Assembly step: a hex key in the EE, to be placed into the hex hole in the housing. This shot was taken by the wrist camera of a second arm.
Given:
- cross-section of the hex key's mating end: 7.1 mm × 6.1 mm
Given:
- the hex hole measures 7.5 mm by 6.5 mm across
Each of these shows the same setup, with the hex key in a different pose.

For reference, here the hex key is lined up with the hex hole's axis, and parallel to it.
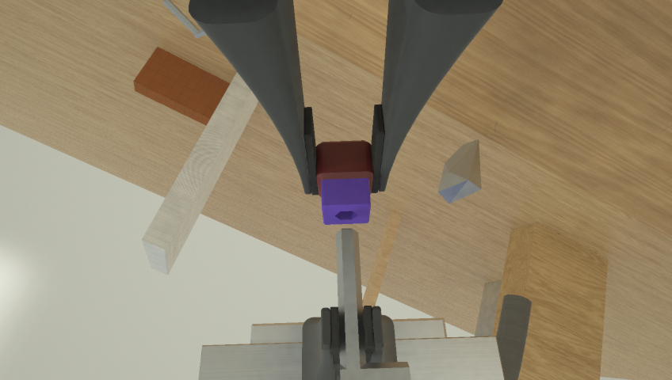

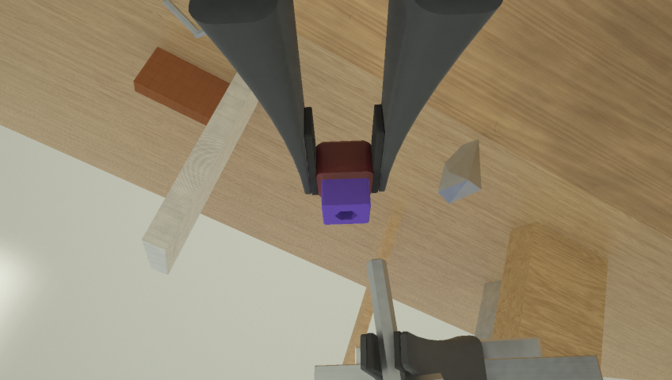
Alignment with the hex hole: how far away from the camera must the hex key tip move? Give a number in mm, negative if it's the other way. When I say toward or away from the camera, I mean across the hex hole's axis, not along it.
-22.2
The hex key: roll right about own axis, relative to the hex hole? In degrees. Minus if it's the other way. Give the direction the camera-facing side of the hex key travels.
-1.5
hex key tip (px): (375, 260)
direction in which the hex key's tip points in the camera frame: [-0.11, -0.90, 0.42]
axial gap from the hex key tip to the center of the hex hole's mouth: 8.0 mm

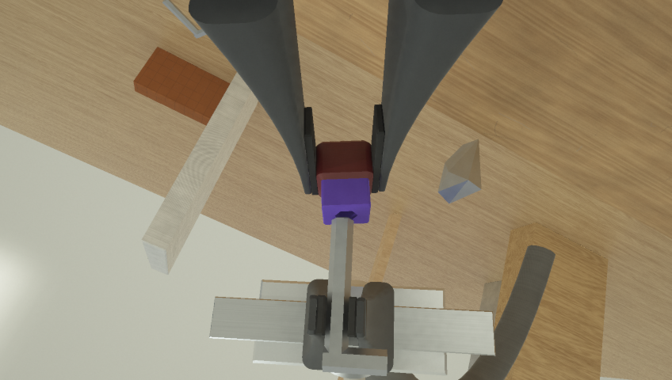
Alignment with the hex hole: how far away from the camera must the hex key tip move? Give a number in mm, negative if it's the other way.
-1.0
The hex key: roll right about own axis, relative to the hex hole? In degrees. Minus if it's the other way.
-2.8
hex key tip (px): (342, 219)
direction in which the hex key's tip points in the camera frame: [0.06, -0.95, 0.32]
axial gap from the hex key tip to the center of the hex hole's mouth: 0.7 mm

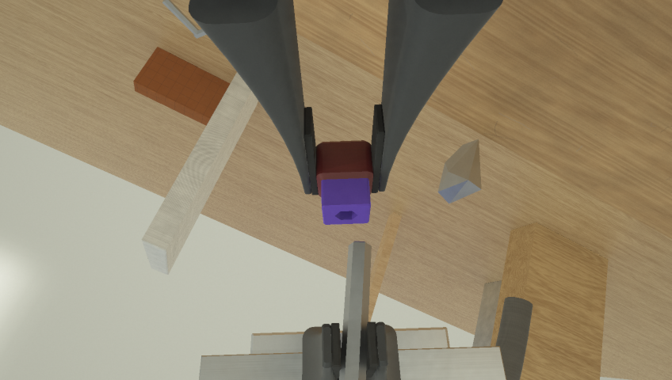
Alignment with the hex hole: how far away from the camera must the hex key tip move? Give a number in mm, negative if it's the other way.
0.6
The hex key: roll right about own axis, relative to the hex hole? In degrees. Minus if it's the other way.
-5.5
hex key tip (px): (360, 244)
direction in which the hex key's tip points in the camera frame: [0.08, -0.88, 0.47]
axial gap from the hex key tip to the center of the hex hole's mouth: 10.3 mm

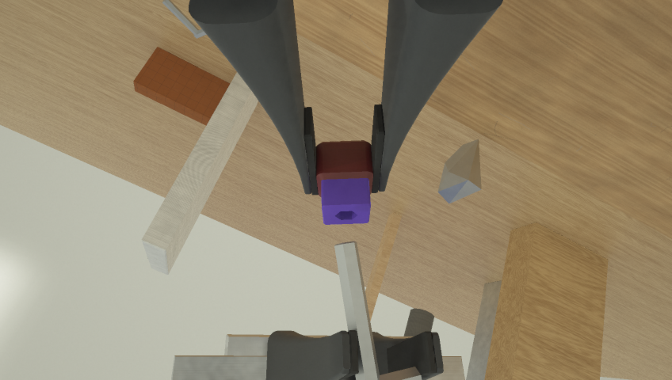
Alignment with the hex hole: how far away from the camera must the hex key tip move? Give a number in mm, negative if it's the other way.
4.7
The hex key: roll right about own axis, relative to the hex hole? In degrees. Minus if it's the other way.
14.4
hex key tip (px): (345, 242)
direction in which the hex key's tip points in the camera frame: [-0.16, -0.97, 0.17]
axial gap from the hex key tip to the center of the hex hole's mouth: 11.1 mm

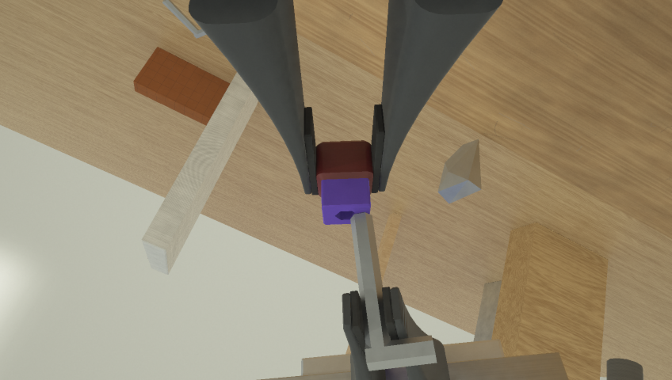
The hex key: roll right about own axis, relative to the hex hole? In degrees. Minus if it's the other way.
-10.7
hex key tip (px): (361, 216)
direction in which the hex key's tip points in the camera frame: [-0.09, -0.88, 0.47]
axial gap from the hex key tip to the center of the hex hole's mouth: 0.3 mm

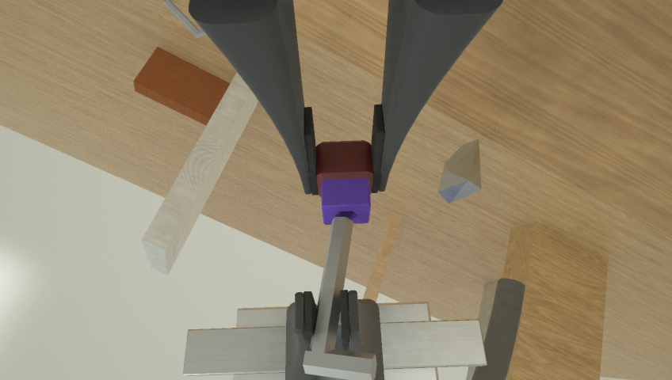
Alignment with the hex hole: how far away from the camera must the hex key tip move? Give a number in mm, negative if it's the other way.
1.4
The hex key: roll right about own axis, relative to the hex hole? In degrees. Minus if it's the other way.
-14.1
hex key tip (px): (342, 220)
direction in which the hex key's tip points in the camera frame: [0.16, -0.87, 0.47]
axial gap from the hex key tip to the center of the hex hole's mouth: 2.2 mm

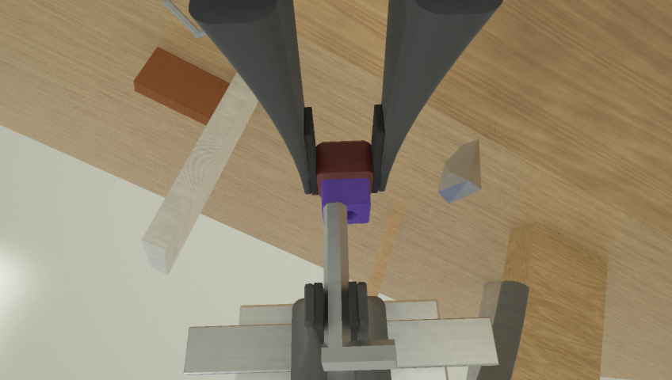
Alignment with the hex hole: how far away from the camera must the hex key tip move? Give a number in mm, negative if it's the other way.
9.7
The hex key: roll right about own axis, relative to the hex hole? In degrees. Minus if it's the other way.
-9.2
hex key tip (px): (335, 205)
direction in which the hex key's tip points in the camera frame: [-0.01, -0.90, 0.45]
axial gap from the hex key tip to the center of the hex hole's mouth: 1.1 mm
